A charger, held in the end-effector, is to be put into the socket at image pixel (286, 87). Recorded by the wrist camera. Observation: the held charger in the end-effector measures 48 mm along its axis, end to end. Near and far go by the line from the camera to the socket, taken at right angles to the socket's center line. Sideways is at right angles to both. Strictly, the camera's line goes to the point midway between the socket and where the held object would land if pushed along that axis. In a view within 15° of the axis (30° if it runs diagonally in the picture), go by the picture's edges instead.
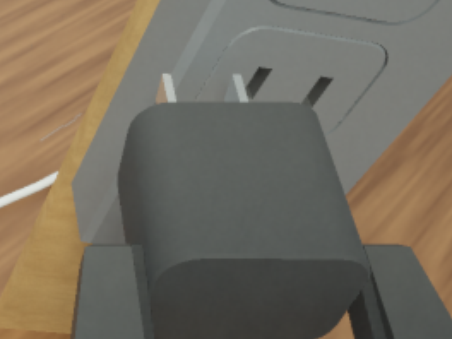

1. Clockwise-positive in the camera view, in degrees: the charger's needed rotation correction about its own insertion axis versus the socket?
12°
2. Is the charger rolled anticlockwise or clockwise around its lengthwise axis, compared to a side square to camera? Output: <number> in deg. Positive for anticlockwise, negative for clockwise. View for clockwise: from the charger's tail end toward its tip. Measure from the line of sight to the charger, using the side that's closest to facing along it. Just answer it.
-22
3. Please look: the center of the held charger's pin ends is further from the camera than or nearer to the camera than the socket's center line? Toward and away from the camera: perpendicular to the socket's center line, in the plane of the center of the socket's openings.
Nearer
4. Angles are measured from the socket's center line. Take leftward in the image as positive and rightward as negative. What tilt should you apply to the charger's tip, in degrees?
3°
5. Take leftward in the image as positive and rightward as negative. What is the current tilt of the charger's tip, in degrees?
-3°
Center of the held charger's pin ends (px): (197, 85)
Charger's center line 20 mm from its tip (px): (216, 166)
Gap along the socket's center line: 2.3 mm
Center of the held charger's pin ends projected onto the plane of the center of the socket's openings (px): (194, 77)
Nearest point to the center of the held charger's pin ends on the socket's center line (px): (289, 96)
